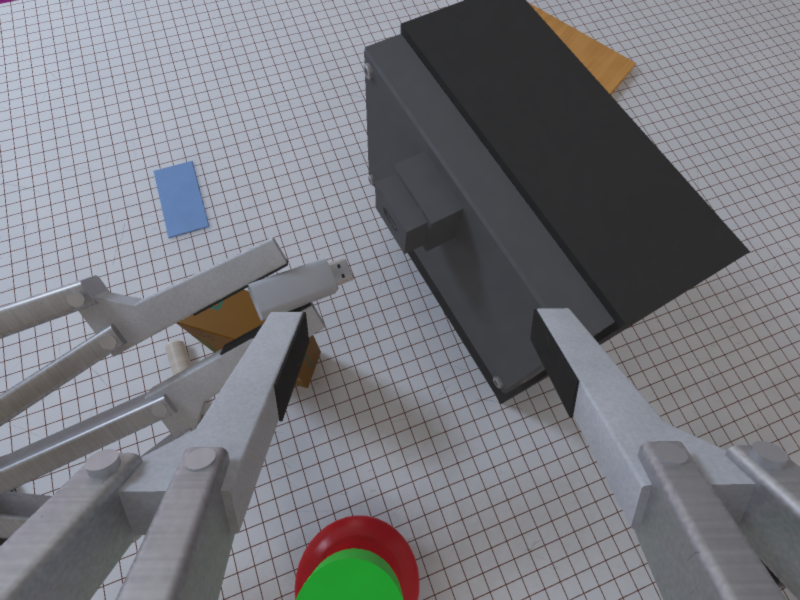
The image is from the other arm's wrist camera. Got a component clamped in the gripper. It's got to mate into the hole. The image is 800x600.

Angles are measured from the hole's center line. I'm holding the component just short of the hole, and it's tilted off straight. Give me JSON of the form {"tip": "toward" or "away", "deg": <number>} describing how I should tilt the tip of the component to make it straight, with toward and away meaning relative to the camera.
{"tip": "toward", "deg": 11}

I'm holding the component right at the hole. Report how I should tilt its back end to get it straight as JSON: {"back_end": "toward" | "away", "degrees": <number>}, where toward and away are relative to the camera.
{"back_end": "away", "degrees": 11}

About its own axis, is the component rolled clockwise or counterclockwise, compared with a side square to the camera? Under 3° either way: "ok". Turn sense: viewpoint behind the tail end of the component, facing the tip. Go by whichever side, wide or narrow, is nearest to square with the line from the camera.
counterclockwise

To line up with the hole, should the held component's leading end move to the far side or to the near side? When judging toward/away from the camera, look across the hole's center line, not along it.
near side

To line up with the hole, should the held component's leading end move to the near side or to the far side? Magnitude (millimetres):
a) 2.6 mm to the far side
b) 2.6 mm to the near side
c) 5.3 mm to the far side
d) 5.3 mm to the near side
b

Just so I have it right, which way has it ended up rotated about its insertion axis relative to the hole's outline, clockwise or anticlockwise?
Clockwise

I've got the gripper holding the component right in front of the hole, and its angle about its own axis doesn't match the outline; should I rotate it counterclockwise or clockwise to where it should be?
Rotate it 13° counterclockwise.

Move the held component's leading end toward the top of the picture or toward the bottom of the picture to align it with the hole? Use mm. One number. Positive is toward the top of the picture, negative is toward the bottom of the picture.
9.5

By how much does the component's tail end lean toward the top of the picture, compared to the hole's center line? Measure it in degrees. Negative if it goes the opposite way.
6

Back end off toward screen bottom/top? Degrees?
Toward screen top, 6°

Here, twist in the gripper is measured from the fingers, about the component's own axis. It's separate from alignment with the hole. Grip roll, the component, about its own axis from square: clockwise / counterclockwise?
counterclockwise
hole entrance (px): (390, 219)
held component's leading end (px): (348, 269)
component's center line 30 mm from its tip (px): (264, 299)
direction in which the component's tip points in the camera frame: [0.85, -0.35, 0.40]
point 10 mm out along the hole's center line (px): (364, 231)
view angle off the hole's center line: 75°
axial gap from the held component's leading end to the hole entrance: 20.0 mm
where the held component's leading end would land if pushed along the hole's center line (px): (399, 244)
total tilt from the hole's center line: 13°
